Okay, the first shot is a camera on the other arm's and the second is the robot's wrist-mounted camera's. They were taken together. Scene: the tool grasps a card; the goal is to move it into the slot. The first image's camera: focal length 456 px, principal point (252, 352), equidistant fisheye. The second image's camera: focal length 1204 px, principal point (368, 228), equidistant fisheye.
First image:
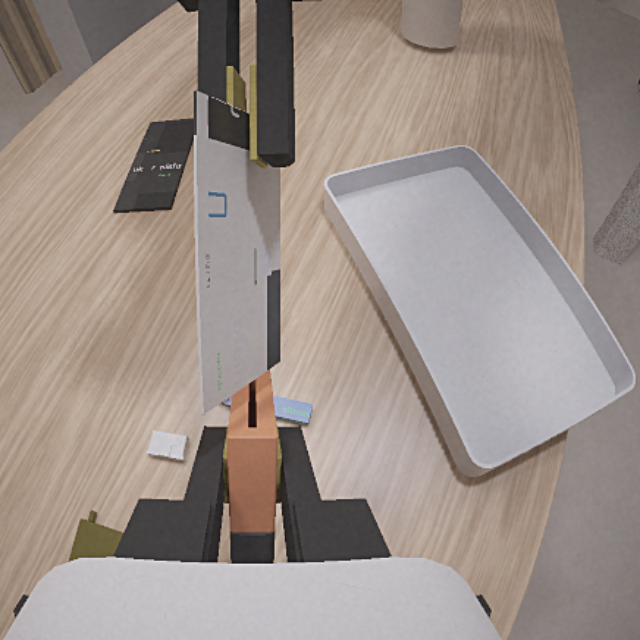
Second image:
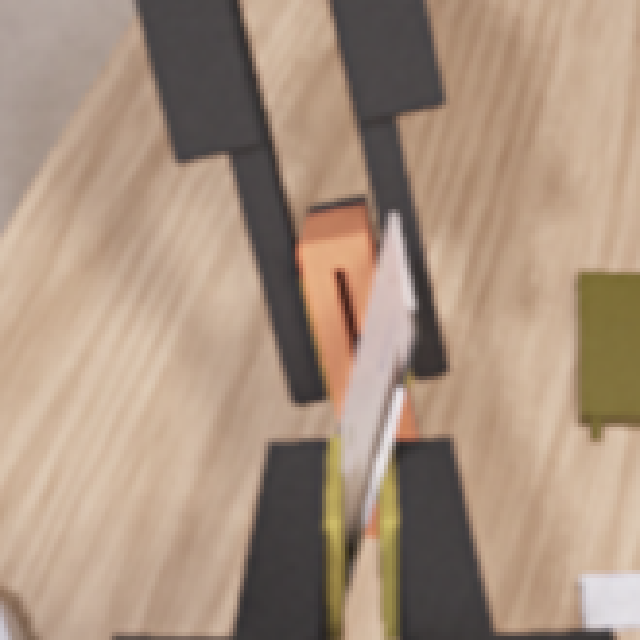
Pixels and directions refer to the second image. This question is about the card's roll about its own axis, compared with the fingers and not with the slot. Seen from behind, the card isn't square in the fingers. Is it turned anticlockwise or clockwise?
clockwise
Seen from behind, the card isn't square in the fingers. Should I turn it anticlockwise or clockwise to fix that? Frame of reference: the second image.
anticlockwise
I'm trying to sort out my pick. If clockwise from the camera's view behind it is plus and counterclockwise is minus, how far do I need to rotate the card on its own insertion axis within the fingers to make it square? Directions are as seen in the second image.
-14°
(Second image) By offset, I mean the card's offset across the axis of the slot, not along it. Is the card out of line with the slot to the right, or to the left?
left
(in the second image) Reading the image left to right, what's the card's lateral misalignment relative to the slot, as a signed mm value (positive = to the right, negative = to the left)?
-1.1 mm
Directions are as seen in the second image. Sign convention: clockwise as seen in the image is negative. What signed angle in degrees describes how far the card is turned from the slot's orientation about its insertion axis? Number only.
-26
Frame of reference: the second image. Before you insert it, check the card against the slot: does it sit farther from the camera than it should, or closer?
Closer
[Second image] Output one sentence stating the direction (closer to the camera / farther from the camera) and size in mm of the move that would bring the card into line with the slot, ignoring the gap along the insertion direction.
Move it 14.2 mm farther from the camera.
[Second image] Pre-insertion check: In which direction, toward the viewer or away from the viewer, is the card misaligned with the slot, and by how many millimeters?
Toward the viewer, 14.2 mm
